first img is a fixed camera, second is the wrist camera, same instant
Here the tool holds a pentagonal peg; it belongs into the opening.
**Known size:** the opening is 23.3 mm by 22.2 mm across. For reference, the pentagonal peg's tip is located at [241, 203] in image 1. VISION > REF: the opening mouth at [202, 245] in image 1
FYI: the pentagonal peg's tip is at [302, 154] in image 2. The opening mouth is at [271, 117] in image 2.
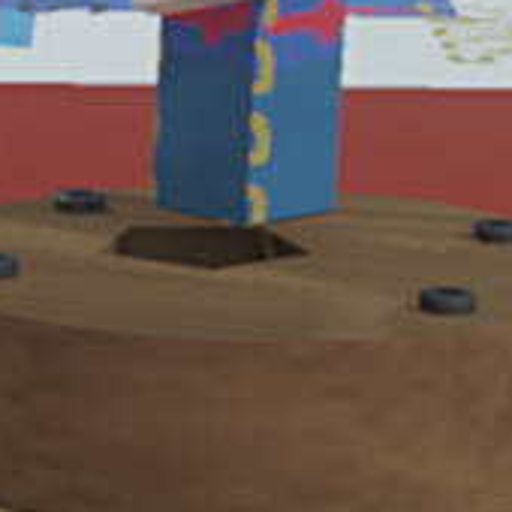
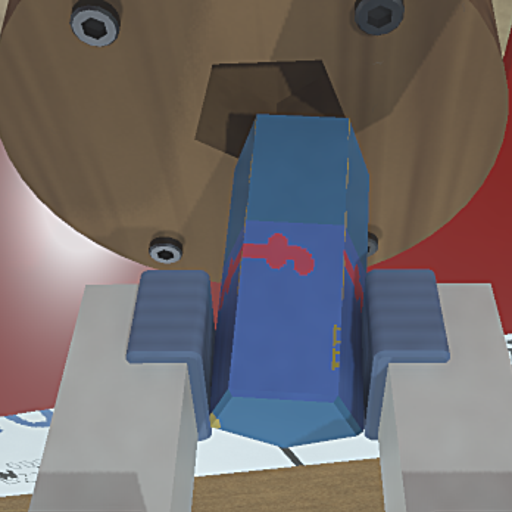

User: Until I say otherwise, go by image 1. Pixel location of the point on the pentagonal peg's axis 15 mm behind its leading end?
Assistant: [248, 70]
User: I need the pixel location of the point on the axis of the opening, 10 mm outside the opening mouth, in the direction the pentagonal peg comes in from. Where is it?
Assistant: [204, 155]
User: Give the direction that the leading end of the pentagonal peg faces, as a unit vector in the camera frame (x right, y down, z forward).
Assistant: [-0.07, 0.96, 0.28]
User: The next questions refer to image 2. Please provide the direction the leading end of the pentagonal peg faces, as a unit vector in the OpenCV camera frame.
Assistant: [0.07, -0.90, 0.42]
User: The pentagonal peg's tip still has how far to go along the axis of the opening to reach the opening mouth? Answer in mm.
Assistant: 4.1 mm
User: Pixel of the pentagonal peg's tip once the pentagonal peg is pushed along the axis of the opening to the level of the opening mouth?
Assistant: [301, 132]
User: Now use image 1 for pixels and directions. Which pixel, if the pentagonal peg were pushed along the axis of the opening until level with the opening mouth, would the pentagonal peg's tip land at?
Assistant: [240, 239]
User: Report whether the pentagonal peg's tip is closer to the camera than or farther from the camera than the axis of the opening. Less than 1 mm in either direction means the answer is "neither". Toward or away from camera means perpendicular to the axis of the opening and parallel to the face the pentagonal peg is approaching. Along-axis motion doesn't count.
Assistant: Farther
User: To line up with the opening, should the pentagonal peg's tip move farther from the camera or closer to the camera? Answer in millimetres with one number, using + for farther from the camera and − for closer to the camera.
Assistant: -3.5
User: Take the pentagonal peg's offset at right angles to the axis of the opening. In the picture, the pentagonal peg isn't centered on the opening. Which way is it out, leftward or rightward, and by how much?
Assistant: Rightward, 4.1 mm
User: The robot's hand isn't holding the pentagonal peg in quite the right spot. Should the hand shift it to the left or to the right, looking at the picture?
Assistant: It should shift it to the left.
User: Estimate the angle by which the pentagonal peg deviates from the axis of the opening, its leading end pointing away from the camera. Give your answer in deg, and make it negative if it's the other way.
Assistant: 4.3
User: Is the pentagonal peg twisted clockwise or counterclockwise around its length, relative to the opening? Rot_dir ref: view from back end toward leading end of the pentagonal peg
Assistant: Clockwise
